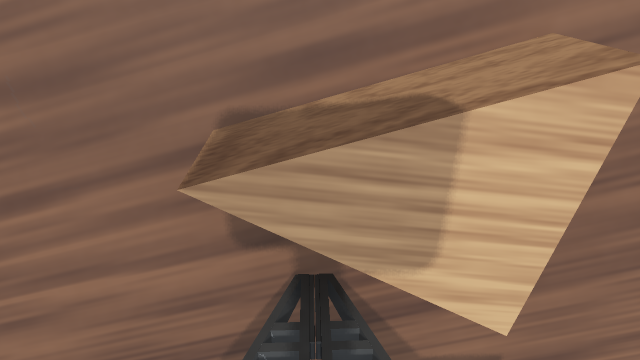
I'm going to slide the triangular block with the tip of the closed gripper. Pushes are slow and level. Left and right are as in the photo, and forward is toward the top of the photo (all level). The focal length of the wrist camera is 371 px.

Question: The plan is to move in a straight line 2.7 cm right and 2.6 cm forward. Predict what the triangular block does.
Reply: It slides, and turns counterclockwise by about 30° (seen from above).

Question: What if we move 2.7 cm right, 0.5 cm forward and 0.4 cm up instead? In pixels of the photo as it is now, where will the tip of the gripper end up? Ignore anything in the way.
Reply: (413, 275)

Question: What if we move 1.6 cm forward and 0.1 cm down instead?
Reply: (313, 236)
